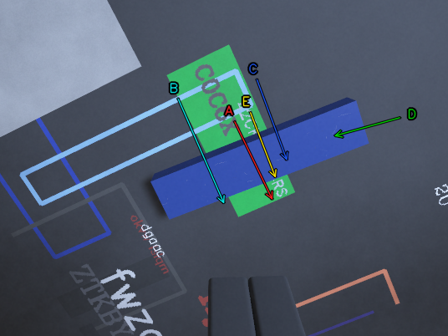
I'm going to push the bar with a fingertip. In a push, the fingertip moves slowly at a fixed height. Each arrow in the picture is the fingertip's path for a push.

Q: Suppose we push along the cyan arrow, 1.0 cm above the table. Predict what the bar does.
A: It slides, and turns counterclockwise by about 30° (seen from above).

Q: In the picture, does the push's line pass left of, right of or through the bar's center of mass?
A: Left of it

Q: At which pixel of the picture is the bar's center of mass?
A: (257, 159)

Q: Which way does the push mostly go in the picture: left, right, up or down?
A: down

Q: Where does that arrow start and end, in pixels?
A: From (178, 98) to (223, 202)
